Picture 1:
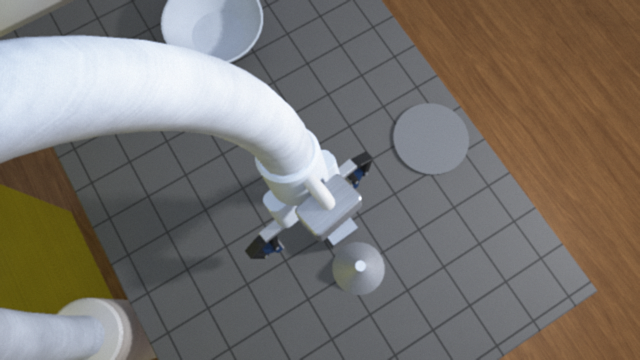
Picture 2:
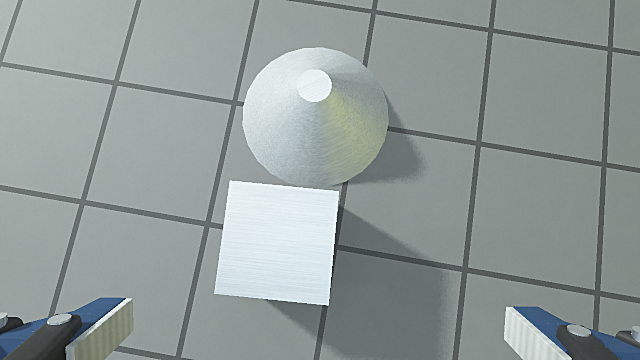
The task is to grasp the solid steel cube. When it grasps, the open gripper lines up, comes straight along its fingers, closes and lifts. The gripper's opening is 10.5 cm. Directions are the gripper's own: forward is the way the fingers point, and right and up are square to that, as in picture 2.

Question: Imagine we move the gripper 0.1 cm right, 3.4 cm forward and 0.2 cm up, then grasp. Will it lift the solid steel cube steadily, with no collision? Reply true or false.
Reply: true

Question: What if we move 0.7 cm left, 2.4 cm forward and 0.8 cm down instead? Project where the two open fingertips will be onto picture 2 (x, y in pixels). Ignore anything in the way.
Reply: (149, 303) and (448, 310)

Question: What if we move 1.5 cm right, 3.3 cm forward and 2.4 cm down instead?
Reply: (219, 337) and (496, 343)

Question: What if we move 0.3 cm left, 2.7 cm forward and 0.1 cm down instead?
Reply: (164, 281) and (458, 288)

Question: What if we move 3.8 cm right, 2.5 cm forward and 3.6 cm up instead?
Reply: (280, 181) and (589, 187)

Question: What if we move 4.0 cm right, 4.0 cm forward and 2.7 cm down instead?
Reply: (286, 334) and (550, 339)

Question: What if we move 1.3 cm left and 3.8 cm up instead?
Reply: (81, 180) and (465, 188)
